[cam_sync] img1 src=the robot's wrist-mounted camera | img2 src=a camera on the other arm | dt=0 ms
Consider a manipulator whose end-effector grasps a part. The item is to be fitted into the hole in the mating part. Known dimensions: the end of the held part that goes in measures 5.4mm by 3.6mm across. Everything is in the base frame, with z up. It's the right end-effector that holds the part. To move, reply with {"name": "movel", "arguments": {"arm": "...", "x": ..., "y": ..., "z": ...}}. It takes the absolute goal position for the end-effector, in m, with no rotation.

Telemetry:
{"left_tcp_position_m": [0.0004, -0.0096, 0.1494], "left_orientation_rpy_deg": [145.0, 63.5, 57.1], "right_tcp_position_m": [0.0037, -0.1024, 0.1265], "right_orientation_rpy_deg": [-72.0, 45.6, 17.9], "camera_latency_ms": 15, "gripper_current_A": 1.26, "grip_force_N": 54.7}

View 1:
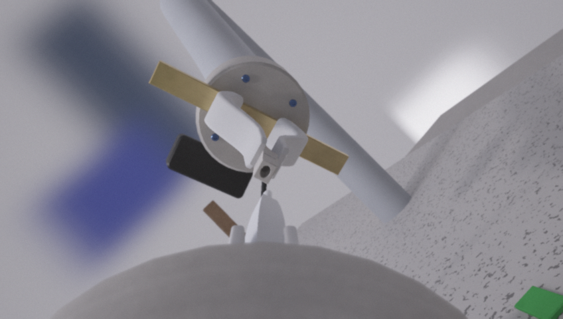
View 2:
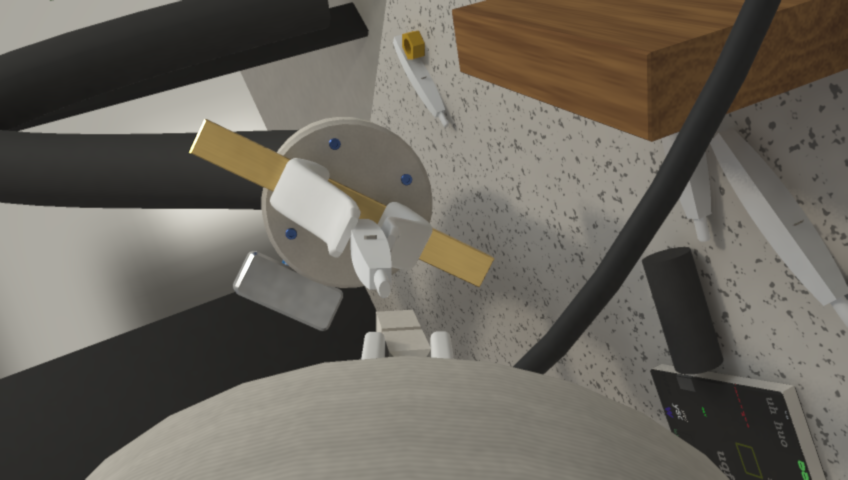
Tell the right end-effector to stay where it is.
{"name": "movel", "arguments": {"arm": "right", "x": 0.0037, "y": -0.1024, "z": 0.1265}}
